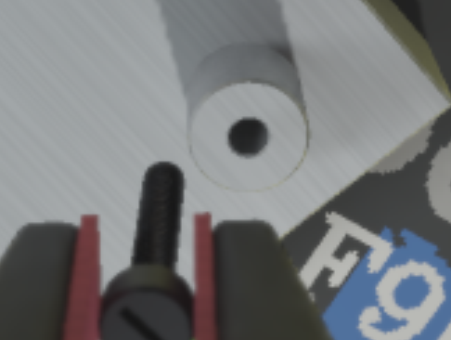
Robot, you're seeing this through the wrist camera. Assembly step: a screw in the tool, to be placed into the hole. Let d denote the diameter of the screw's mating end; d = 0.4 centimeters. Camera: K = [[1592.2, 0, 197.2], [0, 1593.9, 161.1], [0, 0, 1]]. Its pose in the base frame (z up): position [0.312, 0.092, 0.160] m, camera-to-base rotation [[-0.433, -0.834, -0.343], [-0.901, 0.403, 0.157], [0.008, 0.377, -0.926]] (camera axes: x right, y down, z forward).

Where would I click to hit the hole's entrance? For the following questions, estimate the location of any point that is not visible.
(248, 137)

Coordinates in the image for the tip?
(164, 179)

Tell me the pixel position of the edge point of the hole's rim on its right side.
(268, 136)

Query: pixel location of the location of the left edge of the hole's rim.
(228, 138)

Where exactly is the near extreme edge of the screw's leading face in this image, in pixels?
(163, 160)

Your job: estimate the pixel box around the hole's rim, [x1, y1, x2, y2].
[228, 118, 268, 156]

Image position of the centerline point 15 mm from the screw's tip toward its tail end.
(155, 248)

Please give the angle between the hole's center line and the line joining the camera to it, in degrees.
21

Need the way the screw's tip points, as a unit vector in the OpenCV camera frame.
[0.03, -0.38, 0.92]

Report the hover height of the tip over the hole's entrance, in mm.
19.3

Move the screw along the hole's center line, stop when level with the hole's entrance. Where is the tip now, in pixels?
(166, 107)

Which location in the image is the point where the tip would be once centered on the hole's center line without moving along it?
(256, 212)

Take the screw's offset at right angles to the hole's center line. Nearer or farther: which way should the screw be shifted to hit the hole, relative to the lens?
Farther

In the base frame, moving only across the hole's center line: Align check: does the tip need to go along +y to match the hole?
No

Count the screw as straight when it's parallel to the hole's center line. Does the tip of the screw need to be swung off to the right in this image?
No.

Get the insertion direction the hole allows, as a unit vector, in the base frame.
[0.00, 0.00, -1.00]

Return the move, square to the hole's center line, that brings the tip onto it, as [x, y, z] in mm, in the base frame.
[-6.8, -6.4, 0.0]

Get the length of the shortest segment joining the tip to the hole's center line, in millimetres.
9.3
